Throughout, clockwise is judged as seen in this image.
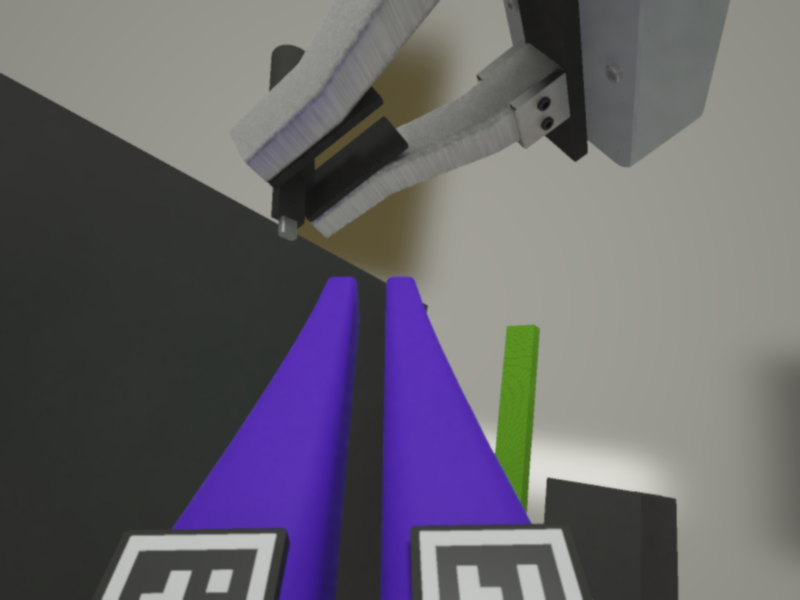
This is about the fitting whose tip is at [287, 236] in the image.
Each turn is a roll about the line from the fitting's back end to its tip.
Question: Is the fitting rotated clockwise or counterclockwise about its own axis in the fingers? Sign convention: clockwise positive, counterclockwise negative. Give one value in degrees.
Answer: -19
